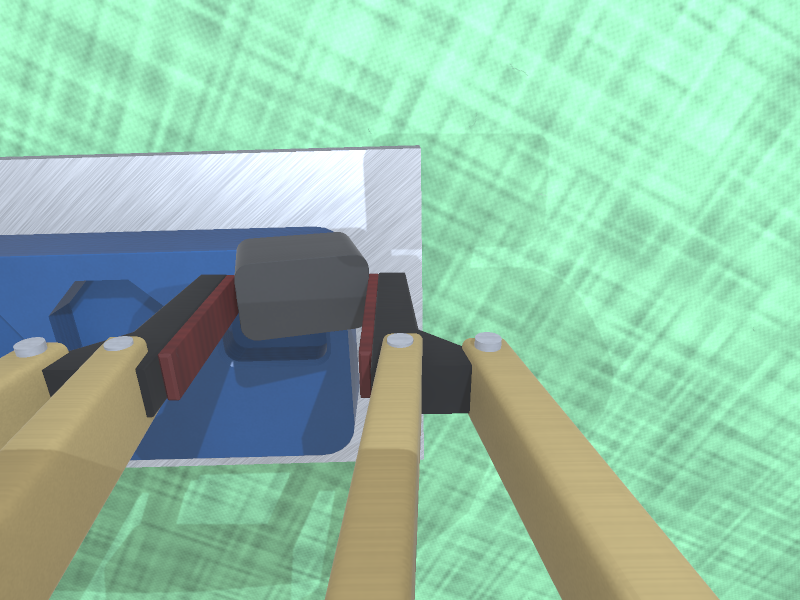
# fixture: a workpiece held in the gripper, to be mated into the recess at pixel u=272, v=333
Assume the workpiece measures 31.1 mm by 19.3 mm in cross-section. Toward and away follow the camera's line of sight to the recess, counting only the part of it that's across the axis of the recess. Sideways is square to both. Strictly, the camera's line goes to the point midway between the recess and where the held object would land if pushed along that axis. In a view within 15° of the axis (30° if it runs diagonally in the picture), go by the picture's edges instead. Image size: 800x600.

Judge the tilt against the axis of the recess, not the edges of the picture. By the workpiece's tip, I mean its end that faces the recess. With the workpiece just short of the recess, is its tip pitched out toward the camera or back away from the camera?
Back away from the camera

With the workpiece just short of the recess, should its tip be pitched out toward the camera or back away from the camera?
Out toward the camera

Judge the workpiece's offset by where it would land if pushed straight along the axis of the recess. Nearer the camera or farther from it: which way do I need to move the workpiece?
Farther from it.

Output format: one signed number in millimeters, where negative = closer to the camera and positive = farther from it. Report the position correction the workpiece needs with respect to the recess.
26.3

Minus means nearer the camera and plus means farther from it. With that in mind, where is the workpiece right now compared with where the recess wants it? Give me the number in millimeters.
-26.3 mm

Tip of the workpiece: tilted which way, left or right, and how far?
13° to the left
